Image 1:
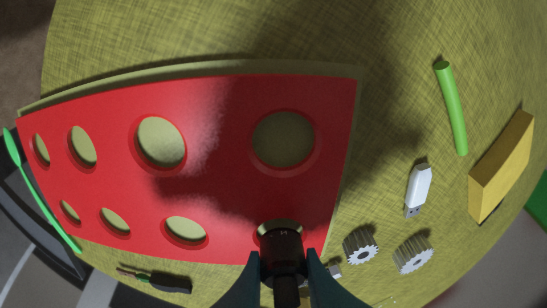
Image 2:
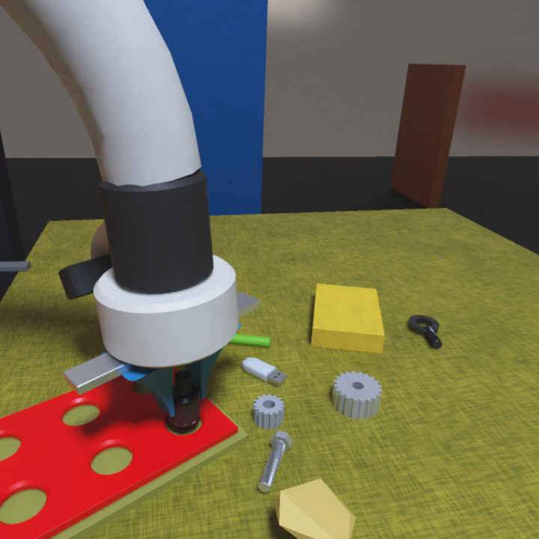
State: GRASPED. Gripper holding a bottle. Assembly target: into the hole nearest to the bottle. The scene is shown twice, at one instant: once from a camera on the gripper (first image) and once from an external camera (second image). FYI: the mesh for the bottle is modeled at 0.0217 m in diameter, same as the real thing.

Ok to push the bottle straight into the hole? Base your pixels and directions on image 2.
Yes. It's lined up and straight, so push it straight in.
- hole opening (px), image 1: (280, 237)
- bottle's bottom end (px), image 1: (280, 238)
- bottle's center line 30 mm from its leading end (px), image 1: (285, 289)
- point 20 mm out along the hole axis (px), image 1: (283, 269)
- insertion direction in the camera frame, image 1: [-0.05, -0.46, 0.89]
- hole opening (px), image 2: (183, 420)
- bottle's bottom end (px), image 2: (184, 420)
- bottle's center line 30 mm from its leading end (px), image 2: (183, 385)
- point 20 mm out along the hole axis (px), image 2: (182, 397)
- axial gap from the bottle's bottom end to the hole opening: 0.2 mm
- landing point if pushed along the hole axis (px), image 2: (184, 420)
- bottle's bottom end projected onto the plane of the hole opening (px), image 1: (280, 237)
